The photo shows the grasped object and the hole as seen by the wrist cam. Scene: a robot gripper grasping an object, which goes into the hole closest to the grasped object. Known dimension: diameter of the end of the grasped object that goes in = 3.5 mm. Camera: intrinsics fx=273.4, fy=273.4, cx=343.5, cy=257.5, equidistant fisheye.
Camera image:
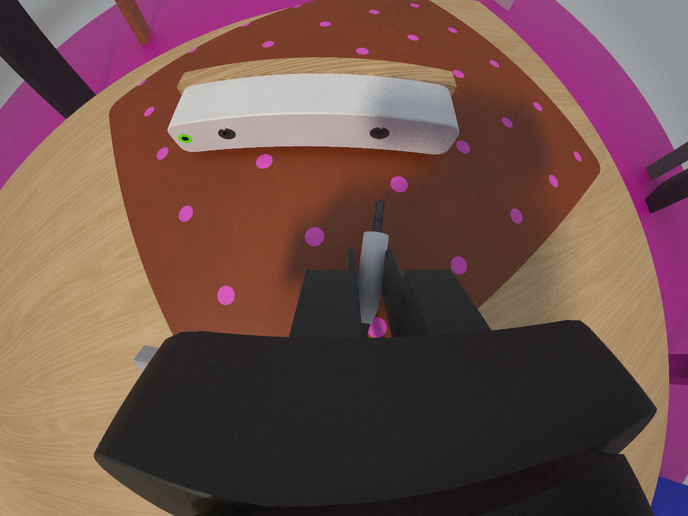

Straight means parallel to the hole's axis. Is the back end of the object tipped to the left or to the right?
left

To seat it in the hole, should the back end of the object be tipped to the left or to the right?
right

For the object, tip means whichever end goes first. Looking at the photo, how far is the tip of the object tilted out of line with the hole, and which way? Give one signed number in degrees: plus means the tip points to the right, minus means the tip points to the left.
7.7°

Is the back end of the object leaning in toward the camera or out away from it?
away

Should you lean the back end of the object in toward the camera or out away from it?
toward

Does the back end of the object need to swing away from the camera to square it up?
No
